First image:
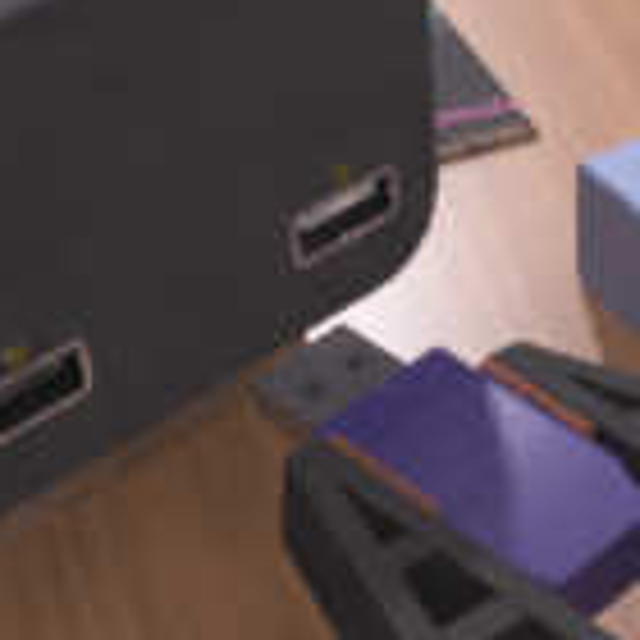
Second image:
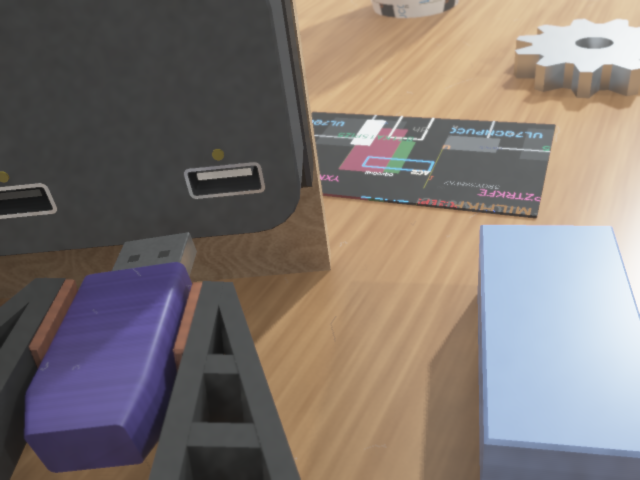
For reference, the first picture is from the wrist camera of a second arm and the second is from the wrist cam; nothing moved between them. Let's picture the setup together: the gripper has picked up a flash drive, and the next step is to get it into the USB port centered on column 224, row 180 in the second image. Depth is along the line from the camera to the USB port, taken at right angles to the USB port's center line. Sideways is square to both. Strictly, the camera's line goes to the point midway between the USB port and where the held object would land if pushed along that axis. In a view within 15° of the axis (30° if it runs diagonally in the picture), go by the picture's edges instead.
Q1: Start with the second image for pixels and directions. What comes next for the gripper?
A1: Turn the flash drive 3.9° clockwise, as seen from its rear end. Shift the flash drive 6.8 mm right and 13.4 mm toward the camera. Then guide it straight in.

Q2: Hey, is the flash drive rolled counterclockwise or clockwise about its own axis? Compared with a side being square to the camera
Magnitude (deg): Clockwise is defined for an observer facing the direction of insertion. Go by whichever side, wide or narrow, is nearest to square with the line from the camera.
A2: 35.3° counterclockwise

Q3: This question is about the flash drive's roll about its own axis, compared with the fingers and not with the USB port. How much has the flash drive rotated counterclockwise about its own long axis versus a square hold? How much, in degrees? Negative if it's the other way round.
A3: 11.8

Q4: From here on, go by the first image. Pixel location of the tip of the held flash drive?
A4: [298, 366]

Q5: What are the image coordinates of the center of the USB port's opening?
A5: [345, 215]

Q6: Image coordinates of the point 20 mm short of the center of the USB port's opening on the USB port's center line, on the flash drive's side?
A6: [485, 302]

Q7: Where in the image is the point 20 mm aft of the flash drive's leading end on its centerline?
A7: [438, 462]

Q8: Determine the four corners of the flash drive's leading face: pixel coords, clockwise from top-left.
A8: [247, 381], [341, 318], [346, 351], [254, 415]

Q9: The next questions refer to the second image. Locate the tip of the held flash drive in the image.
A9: [161, 246]

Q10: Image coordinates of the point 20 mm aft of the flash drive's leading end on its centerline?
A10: [131, 325]

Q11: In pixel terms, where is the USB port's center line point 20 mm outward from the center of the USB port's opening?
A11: [205, 248]

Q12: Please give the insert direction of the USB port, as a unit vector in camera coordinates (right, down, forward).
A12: [0.01, -0.58, 0.81]

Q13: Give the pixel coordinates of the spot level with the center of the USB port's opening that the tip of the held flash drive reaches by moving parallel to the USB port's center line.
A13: [168, 226]

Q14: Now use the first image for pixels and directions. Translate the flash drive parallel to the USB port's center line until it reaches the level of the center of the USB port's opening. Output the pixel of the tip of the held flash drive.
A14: [258, 338]

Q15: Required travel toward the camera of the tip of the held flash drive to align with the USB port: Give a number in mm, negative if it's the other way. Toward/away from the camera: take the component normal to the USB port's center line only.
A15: -1.0

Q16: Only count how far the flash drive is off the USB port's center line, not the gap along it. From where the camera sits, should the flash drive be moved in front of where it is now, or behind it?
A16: behind
